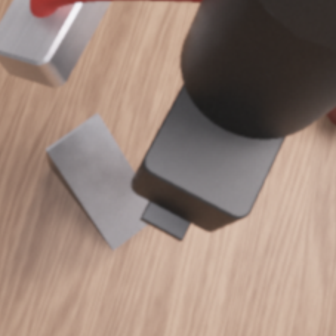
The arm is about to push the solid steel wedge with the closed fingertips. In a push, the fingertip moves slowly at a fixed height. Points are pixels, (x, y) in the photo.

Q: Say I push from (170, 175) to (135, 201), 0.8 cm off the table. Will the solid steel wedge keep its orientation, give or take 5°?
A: No
